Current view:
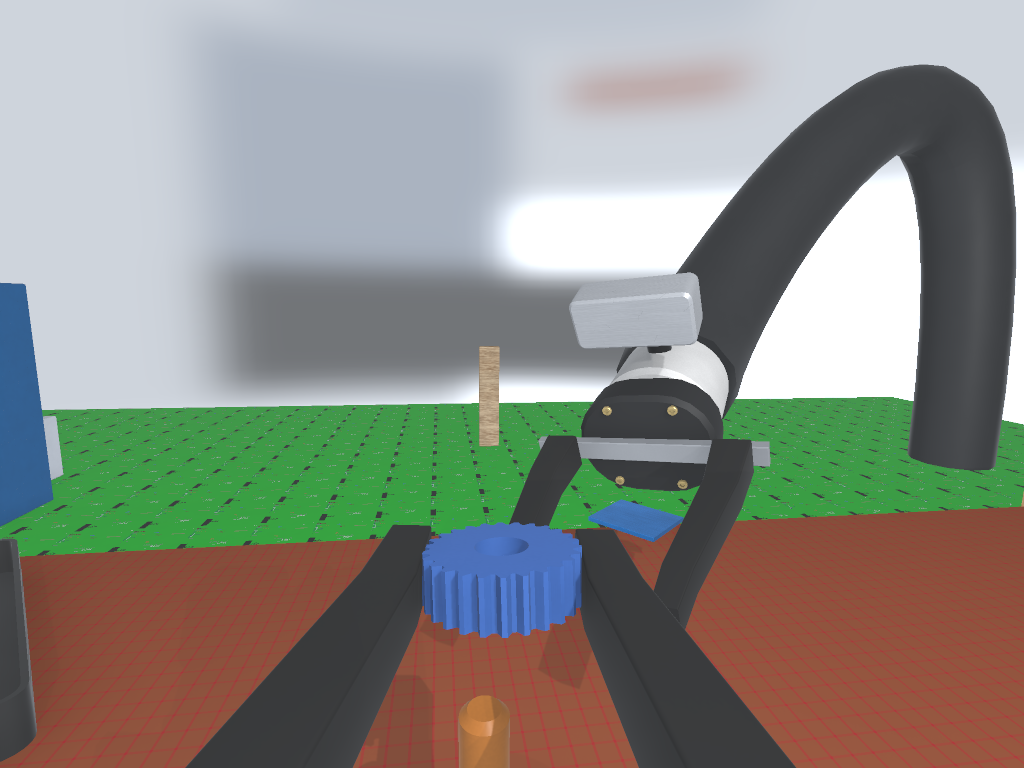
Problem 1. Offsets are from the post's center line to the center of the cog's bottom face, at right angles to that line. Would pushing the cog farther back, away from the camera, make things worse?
No
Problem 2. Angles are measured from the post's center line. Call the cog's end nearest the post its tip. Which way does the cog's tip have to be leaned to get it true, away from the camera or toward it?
Away
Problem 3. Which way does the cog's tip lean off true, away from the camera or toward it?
Toward
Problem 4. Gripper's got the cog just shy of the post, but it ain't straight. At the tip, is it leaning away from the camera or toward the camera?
Toward
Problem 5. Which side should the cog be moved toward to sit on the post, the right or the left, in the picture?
left
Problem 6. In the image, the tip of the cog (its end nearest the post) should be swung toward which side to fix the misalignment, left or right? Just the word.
left
